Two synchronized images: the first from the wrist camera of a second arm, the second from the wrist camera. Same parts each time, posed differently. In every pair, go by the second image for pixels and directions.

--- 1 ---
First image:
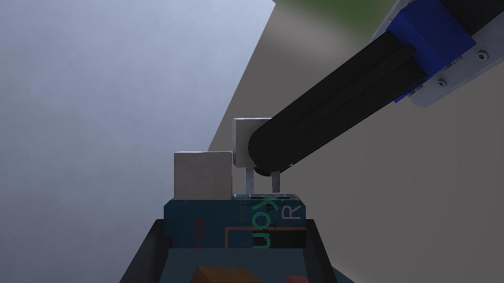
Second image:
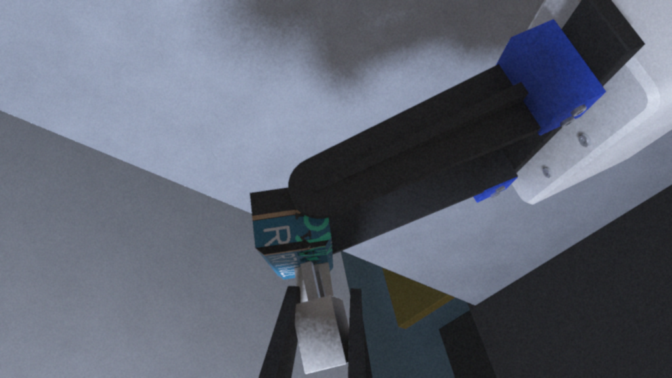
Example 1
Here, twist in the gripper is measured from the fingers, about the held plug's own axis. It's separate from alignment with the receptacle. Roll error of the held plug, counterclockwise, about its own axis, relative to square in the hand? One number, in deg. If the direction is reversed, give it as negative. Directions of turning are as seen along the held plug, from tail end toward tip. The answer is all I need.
+9
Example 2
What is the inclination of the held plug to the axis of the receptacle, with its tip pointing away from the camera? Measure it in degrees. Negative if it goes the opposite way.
0
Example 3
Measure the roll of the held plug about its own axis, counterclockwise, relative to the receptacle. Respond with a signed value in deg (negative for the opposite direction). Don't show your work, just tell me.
+9
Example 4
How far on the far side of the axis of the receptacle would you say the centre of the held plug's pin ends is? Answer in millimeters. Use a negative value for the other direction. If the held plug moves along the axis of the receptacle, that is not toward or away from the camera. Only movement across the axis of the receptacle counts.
+3.8
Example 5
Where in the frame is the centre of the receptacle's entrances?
[308, 255]
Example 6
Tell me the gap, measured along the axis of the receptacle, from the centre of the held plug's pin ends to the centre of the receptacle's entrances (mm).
2.7

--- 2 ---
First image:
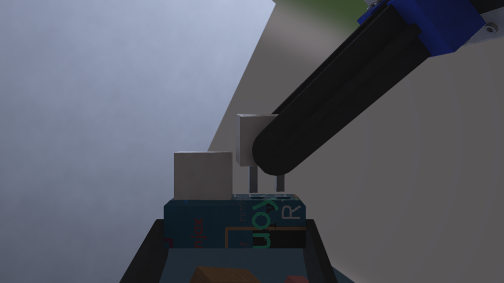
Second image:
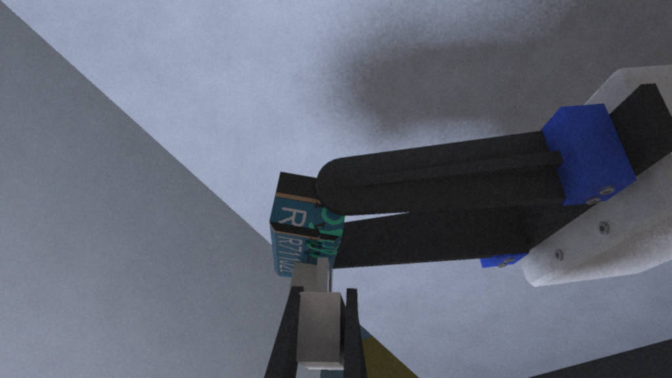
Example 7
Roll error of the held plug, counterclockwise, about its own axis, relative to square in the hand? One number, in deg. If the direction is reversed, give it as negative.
+5
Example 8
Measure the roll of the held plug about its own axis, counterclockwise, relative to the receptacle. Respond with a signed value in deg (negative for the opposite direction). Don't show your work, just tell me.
+10
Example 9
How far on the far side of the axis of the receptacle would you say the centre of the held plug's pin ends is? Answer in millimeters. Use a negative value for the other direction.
+2.3
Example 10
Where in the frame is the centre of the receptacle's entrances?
[313, 249]
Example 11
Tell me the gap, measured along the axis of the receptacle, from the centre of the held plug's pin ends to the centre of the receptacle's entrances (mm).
3.8

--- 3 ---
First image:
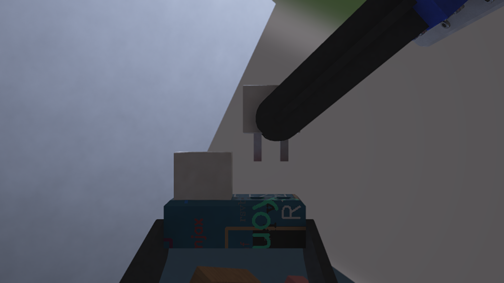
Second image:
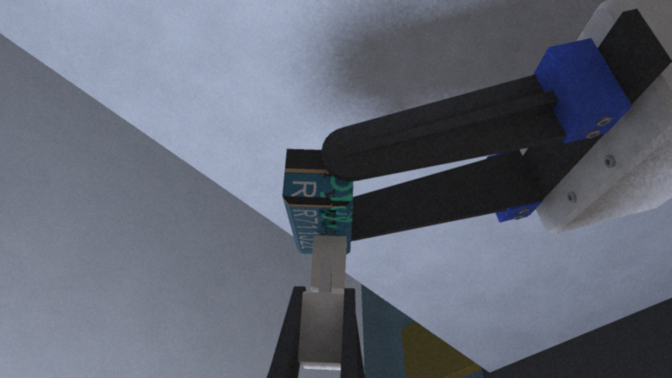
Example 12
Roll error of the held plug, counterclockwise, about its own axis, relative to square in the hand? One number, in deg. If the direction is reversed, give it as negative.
0
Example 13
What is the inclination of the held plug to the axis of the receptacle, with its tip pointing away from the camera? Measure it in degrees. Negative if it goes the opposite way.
0
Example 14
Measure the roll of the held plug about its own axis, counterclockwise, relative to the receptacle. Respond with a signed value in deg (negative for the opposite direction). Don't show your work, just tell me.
0
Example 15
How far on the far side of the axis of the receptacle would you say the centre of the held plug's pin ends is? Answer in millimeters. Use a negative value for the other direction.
0.0
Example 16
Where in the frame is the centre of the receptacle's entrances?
[328, 219]
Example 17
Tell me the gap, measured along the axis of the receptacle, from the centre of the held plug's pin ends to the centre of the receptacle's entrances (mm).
16.8

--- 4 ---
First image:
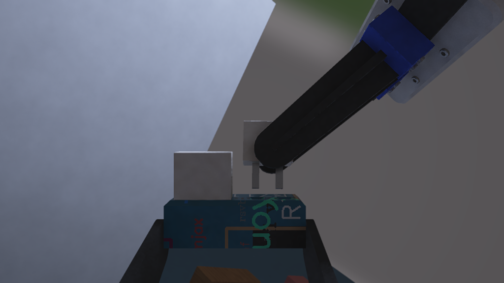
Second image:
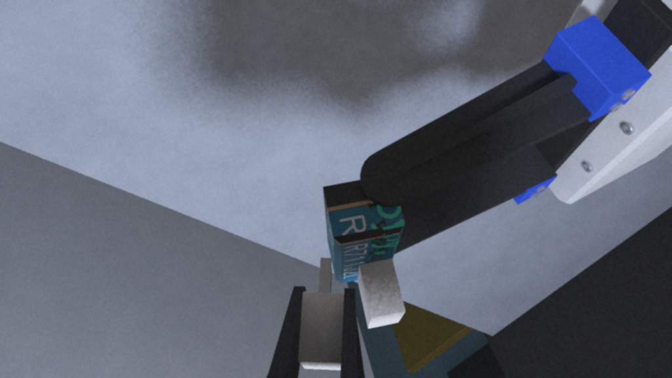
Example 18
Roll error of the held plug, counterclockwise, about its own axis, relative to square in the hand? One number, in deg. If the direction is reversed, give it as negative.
0
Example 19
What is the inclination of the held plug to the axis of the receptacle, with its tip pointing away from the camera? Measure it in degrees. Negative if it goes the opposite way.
+2
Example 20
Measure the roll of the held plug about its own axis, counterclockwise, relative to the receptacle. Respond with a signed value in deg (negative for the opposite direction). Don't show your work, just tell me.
0
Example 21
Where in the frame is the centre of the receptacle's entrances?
[378, 247]
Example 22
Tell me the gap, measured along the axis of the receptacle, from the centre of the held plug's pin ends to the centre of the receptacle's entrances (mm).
2.1

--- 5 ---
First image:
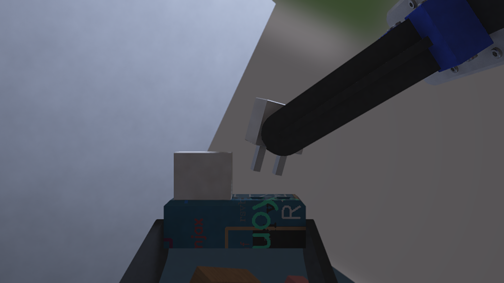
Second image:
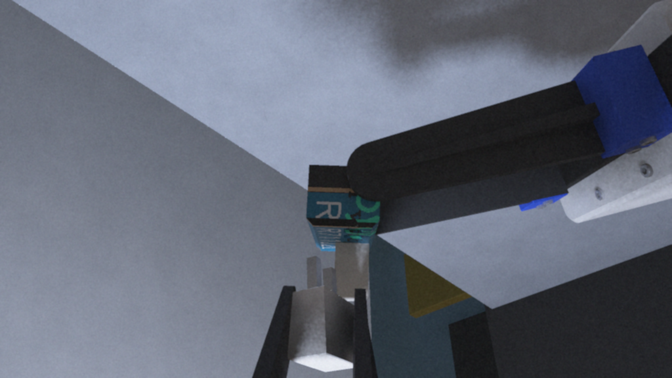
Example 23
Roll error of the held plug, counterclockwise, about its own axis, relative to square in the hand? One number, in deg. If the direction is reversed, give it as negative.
+25
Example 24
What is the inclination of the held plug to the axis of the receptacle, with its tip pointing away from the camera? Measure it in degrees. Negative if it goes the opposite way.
+15
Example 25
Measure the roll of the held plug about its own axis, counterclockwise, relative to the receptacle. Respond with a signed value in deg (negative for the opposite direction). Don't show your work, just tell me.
+24
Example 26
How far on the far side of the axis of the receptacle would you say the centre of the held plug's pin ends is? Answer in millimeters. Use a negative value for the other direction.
+2.0
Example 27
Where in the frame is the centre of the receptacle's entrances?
[353, 233]
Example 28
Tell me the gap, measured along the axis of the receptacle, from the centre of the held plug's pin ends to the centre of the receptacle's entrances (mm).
10.8
